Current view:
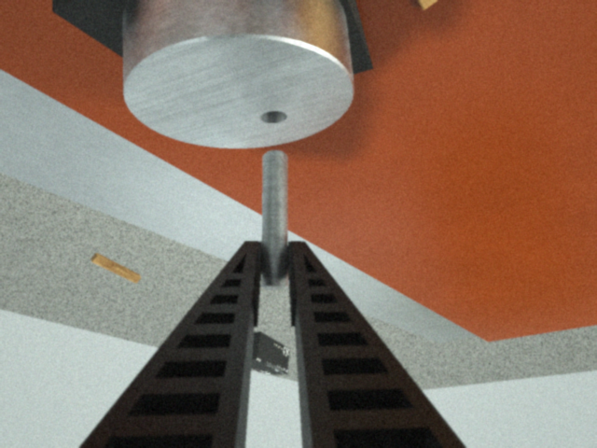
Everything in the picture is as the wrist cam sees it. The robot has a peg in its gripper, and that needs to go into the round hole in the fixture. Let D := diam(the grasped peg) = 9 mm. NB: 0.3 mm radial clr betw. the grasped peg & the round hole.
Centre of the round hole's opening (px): [273, 117]
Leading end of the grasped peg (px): [275, 153]
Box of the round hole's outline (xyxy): [259, 111, 287, 123]
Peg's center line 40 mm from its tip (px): [274, 266]
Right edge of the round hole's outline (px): [287, 116]
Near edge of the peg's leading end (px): [275, 150]
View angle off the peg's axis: 69.3 degrees
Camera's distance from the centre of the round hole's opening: 13.7 cm
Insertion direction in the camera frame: [-0.09, -0.98, 0.16]
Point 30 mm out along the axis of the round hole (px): [280, 200]
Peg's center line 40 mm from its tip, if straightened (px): [284, 265]
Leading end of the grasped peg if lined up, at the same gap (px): [276, 148]
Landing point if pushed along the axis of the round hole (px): [272, 122]
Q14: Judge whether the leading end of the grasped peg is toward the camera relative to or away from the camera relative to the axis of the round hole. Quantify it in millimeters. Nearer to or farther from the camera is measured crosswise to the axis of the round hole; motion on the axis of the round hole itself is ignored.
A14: Away, 4.4 mm
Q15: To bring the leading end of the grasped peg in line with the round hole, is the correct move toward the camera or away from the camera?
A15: Toward
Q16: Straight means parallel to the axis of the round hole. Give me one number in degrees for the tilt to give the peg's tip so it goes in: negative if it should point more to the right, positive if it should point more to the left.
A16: +4.7°
